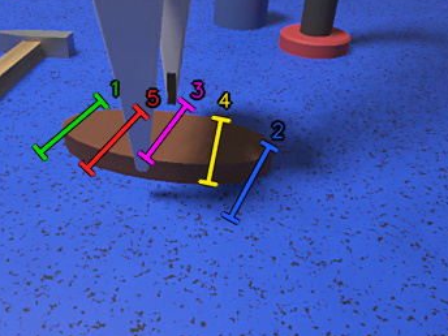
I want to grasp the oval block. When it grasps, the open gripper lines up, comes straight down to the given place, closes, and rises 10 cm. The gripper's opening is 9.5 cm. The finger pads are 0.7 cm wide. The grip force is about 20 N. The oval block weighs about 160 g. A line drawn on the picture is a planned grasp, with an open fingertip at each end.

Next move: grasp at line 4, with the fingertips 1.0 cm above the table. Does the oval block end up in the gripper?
Yes
